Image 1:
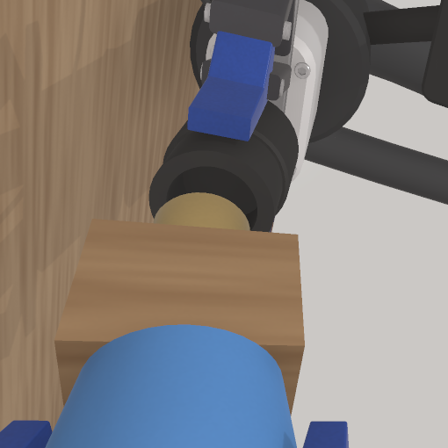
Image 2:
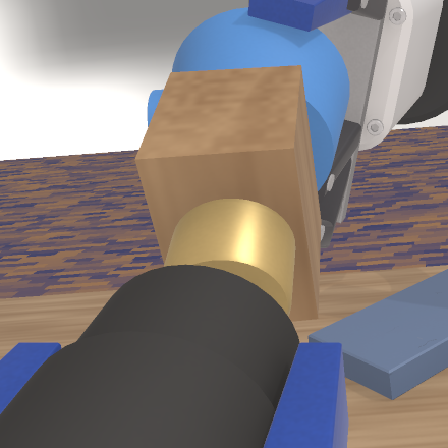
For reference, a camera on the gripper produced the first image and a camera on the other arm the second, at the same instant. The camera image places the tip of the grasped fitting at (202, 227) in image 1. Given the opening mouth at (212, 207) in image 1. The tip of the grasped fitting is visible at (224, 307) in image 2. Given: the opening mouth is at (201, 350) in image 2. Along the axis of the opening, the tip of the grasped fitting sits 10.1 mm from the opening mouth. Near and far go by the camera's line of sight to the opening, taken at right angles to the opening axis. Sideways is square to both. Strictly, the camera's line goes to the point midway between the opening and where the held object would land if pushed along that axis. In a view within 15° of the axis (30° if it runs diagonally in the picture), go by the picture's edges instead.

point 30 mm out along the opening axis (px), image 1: (178, 275)
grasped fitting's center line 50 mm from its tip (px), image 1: (182, 417)
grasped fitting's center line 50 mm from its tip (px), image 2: (254, 137)
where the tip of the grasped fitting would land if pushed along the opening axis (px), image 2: (201, 350)
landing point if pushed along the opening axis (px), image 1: (213, 207)
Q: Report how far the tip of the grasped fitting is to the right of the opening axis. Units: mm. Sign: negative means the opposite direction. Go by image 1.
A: 0
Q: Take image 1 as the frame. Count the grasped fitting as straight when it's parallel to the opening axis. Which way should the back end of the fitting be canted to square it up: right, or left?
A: It should be canted left.
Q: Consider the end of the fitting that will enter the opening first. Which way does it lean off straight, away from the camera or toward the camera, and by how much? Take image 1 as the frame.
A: Toward the camera, 6°
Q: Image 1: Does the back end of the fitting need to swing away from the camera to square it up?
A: No
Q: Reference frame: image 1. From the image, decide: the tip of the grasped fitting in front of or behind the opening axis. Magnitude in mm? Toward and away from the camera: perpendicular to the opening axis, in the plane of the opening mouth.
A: 0 mm
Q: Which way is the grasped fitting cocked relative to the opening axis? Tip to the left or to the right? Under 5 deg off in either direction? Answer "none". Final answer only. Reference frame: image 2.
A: right
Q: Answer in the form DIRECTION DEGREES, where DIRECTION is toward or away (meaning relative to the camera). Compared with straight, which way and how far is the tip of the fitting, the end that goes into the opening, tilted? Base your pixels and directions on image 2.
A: away 4
